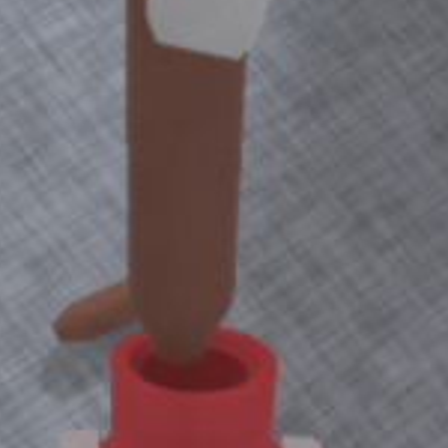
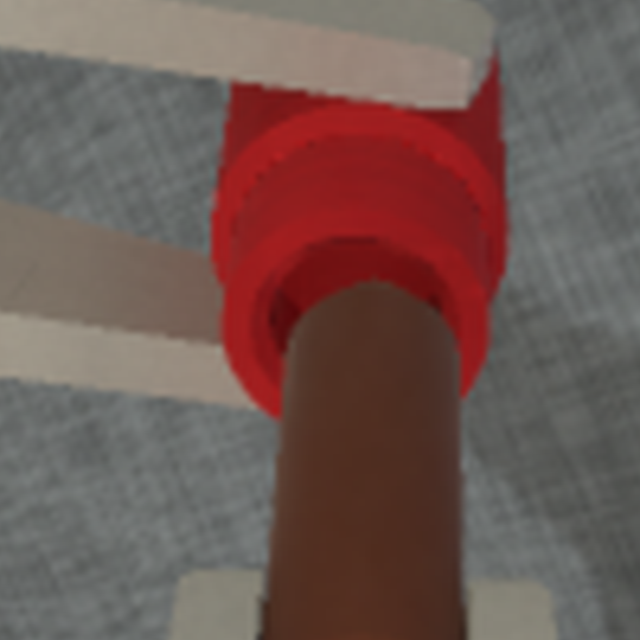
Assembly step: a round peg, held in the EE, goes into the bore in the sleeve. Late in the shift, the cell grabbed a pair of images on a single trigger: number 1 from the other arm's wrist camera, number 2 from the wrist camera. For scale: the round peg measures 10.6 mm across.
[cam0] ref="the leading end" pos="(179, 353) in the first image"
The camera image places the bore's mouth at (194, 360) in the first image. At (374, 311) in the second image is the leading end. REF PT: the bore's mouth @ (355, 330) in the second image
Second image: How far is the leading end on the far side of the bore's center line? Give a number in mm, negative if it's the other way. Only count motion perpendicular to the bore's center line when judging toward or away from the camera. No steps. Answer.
-1.5

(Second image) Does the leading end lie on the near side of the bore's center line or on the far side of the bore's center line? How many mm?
1.5 mm to the near side

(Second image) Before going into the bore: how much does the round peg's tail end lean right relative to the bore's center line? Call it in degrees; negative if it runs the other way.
0

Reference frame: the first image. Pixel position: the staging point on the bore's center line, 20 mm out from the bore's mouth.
(200, 163)

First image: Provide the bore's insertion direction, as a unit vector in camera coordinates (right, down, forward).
[-0.05, 0.84, 0.55]

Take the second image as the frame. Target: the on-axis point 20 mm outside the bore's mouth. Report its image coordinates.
(347, 508)

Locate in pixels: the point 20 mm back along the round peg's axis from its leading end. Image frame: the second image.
(368, 489)

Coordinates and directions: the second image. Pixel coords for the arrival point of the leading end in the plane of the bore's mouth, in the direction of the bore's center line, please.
(374, 310)

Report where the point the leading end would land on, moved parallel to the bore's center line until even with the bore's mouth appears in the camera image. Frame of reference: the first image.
(179, 354)

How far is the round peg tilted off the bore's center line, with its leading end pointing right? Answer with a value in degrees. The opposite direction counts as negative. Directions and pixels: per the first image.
0
